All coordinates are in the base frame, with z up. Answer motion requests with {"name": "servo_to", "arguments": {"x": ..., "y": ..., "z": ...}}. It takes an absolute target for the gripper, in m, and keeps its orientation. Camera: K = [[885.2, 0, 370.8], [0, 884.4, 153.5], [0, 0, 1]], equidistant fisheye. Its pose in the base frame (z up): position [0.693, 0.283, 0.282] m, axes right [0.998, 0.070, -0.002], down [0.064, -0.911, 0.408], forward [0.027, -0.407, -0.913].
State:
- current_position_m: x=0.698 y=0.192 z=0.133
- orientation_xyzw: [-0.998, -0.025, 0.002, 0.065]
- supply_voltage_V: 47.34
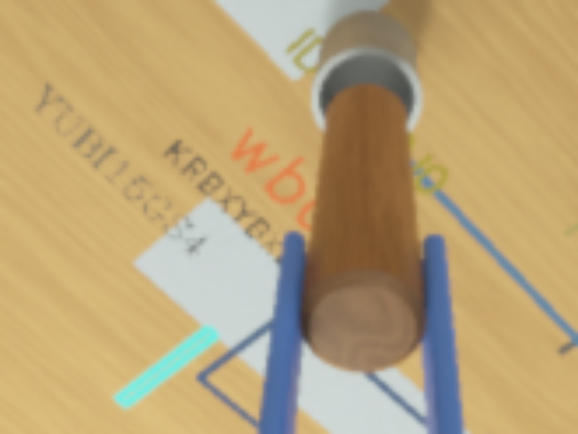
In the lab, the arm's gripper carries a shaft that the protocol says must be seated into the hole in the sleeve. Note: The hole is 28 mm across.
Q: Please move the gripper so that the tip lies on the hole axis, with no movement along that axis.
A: {"name": "servo_to", "arguments": {"x": 0.698, "y": 0.192, "z": 0.133}}
